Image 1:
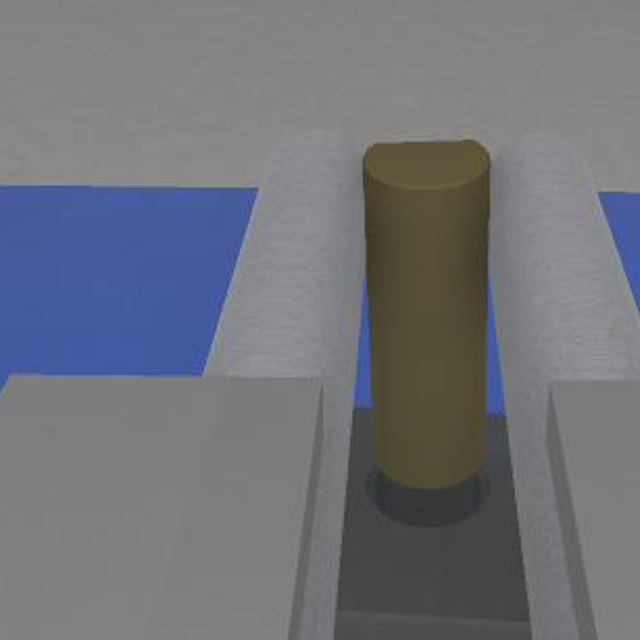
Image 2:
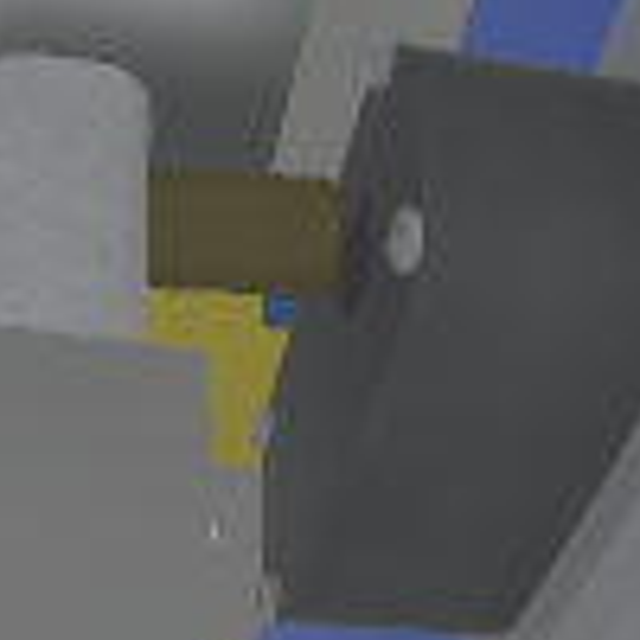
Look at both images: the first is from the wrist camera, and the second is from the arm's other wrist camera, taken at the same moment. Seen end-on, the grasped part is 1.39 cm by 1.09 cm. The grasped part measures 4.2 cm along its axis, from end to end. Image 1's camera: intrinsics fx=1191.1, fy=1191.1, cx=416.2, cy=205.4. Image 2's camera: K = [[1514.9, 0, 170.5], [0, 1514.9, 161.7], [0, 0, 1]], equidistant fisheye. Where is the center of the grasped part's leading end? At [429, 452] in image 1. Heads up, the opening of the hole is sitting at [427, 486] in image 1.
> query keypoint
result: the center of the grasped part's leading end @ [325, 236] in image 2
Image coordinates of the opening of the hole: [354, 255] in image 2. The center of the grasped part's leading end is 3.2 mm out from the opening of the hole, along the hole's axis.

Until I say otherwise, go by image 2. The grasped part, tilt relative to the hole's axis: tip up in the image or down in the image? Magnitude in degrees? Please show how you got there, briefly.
Tip at [325, 236]
20 mm back along its center line: [155, 228]
If it were straight, that would be at [155, 214]
The difference has a component of 13.2 px down in the image
At about 8.78 px/mm, that's 13.2 / 8.78 = 1.5 mm
Its tail end leans asin(1.5 / 20) = 4° that way, so its tip points up in the image
So: 4° up

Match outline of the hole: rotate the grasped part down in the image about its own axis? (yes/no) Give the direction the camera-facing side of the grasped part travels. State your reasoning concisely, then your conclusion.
Across its tip, its midline runs from [314, 283] to [337, 188]
Matched to the hole, that would run from [313, 278] to [338, 192]
So it's rolled about 7° up in the image
So: Yes

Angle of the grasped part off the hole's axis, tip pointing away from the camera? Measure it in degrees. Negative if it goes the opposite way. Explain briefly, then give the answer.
If it were straight, the grasped part would be seen about 78° from end-on
It's seen about 75° from end-on
Its tail end leans 78 - 75 = 3° towards the camera, so its tip points away from the camera
So: 3

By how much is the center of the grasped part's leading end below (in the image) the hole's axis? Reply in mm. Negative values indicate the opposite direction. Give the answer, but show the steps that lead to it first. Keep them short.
Tip at [325, 236], hole at [354, 255]
Gap along the axis ≈ 3.2 mm
Pushed straight in, it lands at [352, 240]
Its miss has a component of 15.1 px up in the image
Scale that way ≈ 8.64 px/mm
Offset = 15.1 / 8.64 = 1.7 mm
So: -1.7

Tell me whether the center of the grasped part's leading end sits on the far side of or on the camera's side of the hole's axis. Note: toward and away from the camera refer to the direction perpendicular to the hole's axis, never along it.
Far side

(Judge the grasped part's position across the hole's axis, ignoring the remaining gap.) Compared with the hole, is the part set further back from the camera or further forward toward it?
Further back
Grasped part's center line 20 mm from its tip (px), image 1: [427, 321]
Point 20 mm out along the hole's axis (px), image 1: [430, 347]
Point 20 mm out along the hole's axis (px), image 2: [182, 233]
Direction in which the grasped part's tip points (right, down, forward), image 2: [0.99, 0.06, 0.16]
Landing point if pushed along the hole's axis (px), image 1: [428, 472]
